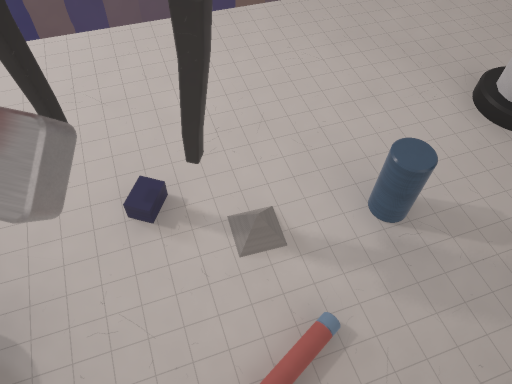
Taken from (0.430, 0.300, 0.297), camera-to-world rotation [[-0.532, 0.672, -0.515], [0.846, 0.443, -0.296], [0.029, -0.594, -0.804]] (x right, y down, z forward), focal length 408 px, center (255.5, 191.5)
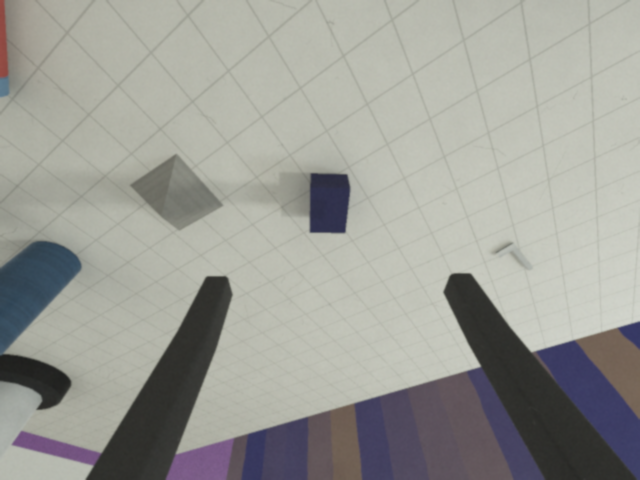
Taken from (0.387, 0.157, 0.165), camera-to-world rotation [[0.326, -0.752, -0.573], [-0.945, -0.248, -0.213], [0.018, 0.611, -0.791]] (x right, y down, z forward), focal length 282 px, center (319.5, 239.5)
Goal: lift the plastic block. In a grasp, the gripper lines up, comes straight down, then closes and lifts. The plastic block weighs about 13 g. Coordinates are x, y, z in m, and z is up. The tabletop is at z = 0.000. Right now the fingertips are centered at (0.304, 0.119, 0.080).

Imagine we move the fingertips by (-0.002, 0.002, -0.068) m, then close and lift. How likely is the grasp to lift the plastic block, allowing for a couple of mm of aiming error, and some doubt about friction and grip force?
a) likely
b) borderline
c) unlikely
a

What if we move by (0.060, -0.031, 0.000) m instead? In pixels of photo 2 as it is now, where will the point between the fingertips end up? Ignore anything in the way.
(489, 187)

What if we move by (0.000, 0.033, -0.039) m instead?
(275, 216)

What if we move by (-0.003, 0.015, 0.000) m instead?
(304, 281)

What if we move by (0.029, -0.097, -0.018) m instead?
(538, 262)

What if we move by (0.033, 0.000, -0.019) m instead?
(364, 200)

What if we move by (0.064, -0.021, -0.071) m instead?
(411, 111)

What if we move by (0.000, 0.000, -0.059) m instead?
(332, 212)
